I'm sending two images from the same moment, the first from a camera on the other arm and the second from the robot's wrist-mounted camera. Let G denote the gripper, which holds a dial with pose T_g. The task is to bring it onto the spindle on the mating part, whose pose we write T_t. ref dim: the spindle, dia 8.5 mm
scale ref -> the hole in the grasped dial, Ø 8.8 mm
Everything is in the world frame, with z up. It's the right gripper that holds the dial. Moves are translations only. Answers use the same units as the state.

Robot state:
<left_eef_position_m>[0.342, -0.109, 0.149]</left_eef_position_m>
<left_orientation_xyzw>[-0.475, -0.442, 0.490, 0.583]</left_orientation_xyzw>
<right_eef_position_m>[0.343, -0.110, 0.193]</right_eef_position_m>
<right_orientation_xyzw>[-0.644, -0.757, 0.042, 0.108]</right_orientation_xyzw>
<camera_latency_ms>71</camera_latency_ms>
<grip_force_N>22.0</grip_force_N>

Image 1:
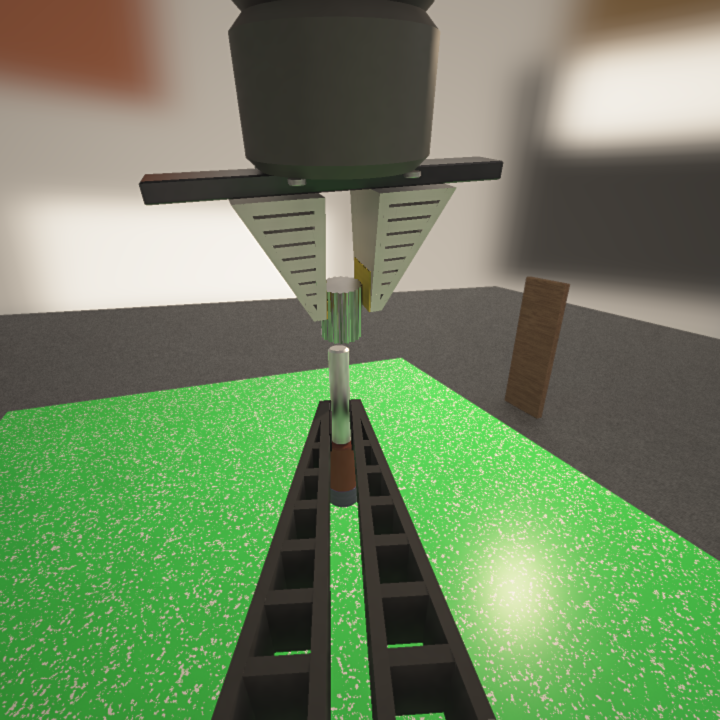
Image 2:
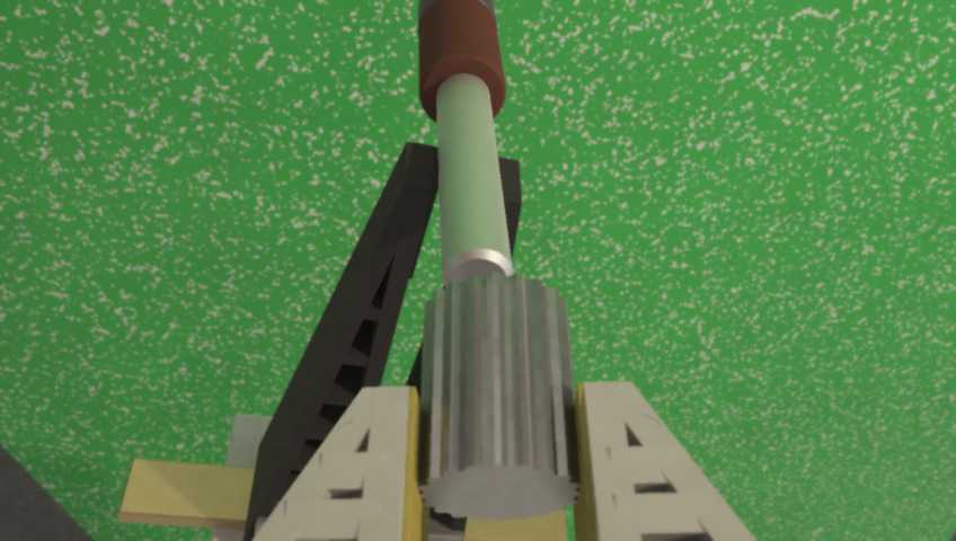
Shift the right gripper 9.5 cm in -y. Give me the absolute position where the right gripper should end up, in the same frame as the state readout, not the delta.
[0.343, -0.205, 0.193]
